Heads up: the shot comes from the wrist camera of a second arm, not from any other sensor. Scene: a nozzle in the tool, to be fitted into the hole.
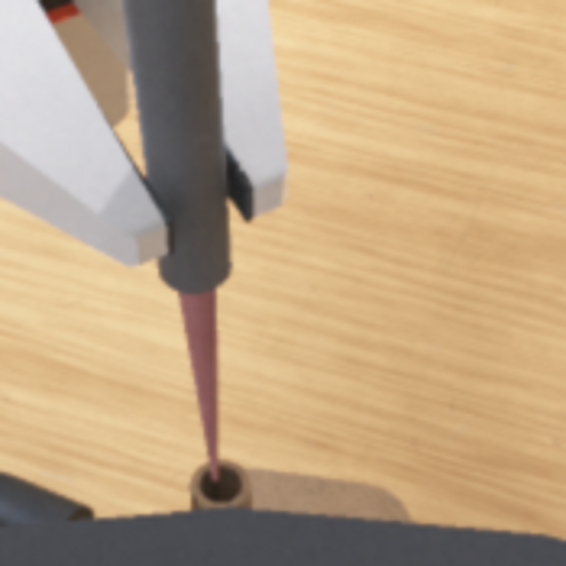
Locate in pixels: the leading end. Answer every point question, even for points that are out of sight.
(215, 477)
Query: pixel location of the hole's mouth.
(220, 484)
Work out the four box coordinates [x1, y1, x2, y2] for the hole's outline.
[199, 466, 242, 503]
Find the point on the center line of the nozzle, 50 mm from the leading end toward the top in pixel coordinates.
(195, 266)
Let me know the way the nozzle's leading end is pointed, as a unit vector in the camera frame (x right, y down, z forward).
[0.04, 0.59, 0.80]
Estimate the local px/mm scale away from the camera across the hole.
5.1
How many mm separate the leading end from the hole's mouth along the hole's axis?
3.0 mm
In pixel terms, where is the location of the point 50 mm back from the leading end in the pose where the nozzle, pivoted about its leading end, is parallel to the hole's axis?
(207, 278)
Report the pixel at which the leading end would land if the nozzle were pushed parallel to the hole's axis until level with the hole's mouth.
(215, 487)
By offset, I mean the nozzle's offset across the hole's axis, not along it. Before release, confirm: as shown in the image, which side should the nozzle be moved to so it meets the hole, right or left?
Right
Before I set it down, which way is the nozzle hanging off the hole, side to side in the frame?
Left
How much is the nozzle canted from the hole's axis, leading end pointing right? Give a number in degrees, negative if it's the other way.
2
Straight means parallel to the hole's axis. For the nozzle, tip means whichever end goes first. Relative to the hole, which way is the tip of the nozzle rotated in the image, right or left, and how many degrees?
Right, 2 degrees
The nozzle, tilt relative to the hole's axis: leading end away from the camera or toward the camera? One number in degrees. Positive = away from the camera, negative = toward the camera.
-3
